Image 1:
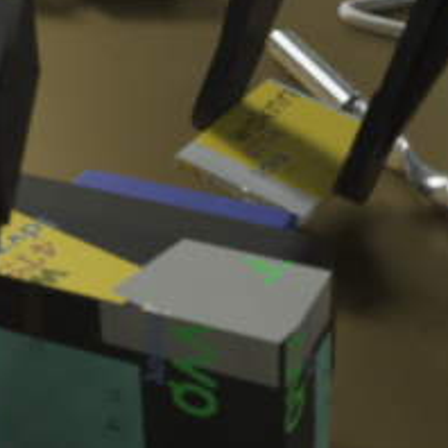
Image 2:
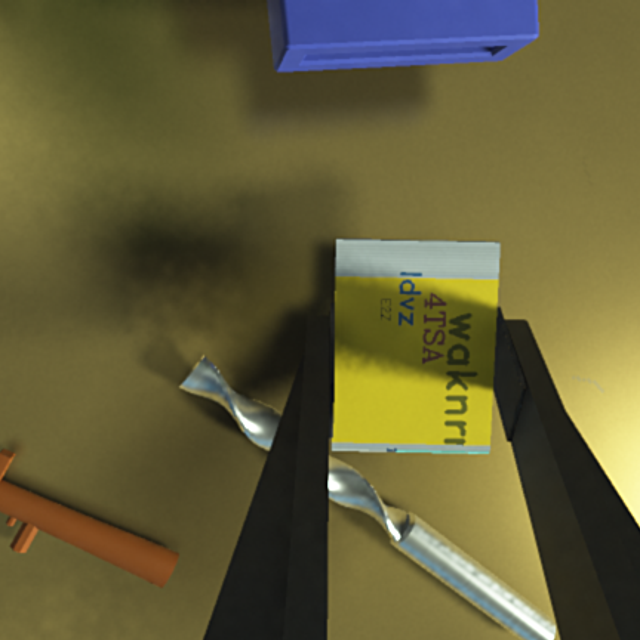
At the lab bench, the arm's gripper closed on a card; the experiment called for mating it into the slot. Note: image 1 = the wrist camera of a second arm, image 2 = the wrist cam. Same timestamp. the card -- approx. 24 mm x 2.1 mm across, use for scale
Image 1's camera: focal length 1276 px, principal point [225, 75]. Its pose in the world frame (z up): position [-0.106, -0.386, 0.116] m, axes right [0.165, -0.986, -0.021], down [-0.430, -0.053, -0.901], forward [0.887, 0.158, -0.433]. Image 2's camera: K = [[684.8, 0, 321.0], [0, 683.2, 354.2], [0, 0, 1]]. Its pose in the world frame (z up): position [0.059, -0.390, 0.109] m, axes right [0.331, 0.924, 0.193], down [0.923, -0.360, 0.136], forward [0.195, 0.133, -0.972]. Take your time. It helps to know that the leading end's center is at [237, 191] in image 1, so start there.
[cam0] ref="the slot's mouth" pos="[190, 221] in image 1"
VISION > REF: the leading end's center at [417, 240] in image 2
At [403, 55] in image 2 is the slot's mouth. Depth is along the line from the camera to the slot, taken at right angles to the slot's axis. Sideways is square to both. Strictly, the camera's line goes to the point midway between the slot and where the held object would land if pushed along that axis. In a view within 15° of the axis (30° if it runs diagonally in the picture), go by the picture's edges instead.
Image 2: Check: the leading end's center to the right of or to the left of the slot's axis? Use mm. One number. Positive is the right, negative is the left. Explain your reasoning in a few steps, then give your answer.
Leading end at [417, 240], slot at [403, 55]
Gap along the axis ≈ 23.7 mm
Pushed straight in, it lands at [405, 72]
Its miss has a component of 0.2 px to the right
Scale that way ≈ 7.46 px/mm
Offset = 0.2 / 7.46 = 0.0 mm
Final answer: 0.0
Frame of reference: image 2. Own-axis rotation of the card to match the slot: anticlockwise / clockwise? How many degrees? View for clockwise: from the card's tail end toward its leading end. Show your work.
Across its leading end, its midline runs from [336, 238] to [498, 241]
Matched to the slot, that would run from [338, 237] to [493, 242]
So it's rolled about 11° anticlockwise
Final answer: Clockwise, 11 degrees
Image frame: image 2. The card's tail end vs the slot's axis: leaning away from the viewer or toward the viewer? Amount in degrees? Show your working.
If it were straight, the card would be seen about 90° from end-on
It's seen about 87° from end-on
Its tail end leans 90 - 87 = 3° toward the viewer, so its leading end points away from the viewer
Final answer: Toward, 3 degrees
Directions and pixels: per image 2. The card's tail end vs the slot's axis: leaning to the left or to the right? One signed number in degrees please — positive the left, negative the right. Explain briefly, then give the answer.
Leading end at [417, 240]
30 mm back along its center line: [410, 438]
If it were straight, that would be at [431, 435]
The difference has a component of 21.4 px to the left
At about 6.55 px/mm, that's 21.4 / 6.55 = 3.3 mm
Its tail end leans asin(3.3 / 30) = 6° that way, so its leading end points to the right
Final answer: 6
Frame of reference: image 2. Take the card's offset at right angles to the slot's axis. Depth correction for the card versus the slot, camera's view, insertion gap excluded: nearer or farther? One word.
nearer
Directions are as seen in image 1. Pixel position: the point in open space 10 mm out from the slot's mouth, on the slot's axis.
[218, 187]
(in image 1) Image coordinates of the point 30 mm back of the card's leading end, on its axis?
[321, 112]
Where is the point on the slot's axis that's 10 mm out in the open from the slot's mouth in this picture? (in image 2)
[409, 135]
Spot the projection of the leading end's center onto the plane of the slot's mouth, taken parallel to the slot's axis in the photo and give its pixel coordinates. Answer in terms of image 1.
[172, 269]
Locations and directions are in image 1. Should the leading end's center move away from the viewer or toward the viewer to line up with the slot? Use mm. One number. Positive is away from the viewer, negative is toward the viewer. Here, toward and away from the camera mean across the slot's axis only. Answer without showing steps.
-9.1
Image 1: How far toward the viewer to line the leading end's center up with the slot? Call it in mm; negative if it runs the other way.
9.1
